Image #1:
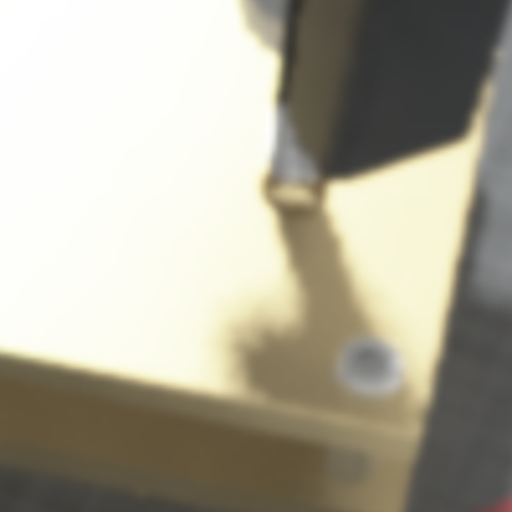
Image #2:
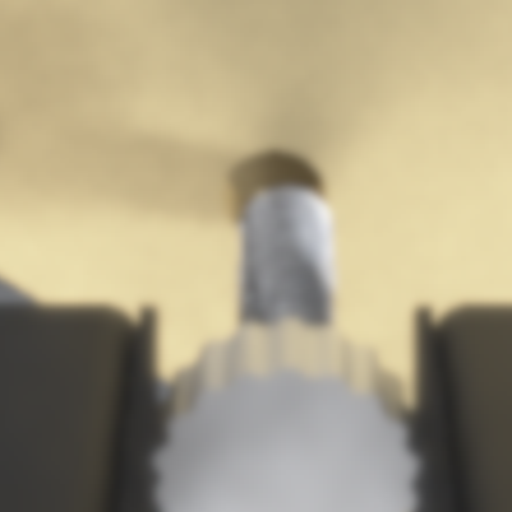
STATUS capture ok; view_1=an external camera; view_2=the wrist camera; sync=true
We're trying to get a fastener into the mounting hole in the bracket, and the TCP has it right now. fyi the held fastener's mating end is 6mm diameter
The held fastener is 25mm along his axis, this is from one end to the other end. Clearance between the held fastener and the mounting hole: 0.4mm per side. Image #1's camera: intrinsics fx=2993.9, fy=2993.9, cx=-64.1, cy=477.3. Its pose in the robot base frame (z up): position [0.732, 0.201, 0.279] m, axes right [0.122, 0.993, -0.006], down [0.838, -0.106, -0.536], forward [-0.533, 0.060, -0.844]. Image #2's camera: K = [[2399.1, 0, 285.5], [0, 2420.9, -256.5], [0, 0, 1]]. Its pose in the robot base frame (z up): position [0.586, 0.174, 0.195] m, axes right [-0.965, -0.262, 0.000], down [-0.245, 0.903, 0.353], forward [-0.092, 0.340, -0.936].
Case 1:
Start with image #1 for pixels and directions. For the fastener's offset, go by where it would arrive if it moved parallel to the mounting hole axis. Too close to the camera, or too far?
Too far.
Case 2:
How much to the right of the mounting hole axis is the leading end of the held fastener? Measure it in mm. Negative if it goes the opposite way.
0
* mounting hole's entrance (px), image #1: (294, 189)
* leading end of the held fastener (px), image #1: (295, 159)
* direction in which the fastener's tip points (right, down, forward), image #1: [0.01, 0.54, 0.84]
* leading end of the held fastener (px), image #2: (286, 226)
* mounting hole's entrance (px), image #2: (274, 195)
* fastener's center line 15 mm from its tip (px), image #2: (286, 366)
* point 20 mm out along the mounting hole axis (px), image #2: (272, 381)
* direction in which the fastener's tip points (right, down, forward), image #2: [0.00, -0.35, 0.94]
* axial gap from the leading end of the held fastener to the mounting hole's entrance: 3 mm
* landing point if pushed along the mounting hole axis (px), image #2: (286, 198)
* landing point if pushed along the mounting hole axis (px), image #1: (291, 182)
